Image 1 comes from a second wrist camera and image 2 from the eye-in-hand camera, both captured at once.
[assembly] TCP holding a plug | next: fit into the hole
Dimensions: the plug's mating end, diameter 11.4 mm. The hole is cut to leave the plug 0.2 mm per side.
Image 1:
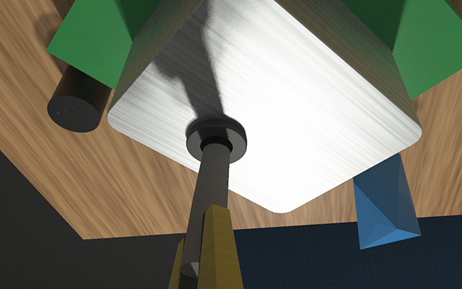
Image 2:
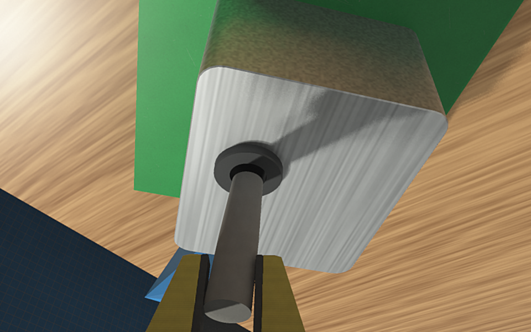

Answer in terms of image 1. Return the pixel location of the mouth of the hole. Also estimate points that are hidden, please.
[216, 147]
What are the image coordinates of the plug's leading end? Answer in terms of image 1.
[216, 152]
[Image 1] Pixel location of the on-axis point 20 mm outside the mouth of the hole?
[212, 193]
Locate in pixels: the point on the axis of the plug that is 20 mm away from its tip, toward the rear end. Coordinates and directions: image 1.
[210, 200]
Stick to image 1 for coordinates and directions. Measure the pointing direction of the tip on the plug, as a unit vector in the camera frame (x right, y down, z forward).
[0.07, -0.76, 0.65]
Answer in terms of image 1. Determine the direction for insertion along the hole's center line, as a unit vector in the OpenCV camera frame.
[0.03, -0.74, 0.68]
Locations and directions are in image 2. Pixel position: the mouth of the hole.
[248, 176]
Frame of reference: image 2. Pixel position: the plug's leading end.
[247, 182]
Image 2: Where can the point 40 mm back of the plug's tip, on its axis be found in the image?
[229, 298]
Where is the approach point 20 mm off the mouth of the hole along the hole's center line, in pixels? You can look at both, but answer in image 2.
[243, 227]
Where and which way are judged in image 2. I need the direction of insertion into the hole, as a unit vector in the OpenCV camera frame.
[0.04, -0.72, 0.70]
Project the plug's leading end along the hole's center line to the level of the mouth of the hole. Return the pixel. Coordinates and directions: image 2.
[248, 176]
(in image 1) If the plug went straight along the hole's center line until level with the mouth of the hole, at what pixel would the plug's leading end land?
[217, 147]
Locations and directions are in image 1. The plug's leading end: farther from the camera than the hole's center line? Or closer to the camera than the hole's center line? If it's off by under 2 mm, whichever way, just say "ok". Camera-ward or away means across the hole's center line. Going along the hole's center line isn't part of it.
ok
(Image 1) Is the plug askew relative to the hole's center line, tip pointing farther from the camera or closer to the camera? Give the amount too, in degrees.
Closer, 2°
